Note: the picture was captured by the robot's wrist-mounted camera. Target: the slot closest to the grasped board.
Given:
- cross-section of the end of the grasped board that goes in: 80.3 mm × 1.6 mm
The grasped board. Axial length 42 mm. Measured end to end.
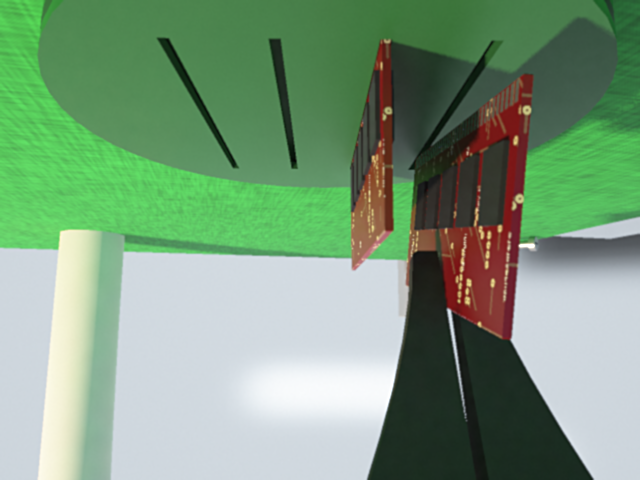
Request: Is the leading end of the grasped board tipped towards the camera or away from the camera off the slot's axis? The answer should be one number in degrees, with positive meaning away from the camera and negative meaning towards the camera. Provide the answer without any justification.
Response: -7
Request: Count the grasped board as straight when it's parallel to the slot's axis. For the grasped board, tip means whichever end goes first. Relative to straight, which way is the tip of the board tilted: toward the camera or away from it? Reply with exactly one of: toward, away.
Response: toward
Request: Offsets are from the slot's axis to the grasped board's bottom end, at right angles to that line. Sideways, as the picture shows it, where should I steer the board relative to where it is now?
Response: Further left
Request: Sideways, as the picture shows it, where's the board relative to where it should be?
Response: Too far right
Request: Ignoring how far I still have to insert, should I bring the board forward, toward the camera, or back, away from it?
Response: I should bring it back.
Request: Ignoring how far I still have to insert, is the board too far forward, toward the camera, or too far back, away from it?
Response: It's too far forward.
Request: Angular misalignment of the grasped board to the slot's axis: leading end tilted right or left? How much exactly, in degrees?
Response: right, 7°
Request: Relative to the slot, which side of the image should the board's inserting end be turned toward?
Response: Left
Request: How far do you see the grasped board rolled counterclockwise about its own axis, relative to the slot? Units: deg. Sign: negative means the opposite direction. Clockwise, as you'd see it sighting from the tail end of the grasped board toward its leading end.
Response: 0
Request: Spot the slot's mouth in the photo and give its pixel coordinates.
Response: [440, 125]
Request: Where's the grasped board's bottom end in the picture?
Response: [453, 130]
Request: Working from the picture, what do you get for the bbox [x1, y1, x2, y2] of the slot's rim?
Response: [408, 44, 501, 168]
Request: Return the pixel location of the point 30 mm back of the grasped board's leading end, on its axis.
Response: [443, 254]
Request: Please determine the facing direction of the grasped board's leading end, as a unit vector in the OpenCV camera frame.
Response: [0.08, -1.00, -0.01]
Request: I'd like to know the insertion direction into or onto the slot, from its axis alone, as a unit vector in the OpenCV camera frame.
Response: [0.00, -0.99, 0.15]
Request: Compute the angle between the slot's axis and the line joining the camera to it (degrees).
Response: 68°
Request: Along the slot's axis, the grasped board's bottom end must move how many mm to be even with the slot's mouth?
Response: 6.4 mm
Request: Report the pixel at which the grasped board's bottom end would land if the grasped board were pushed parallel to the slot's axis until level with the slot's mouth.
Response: [452, 105]
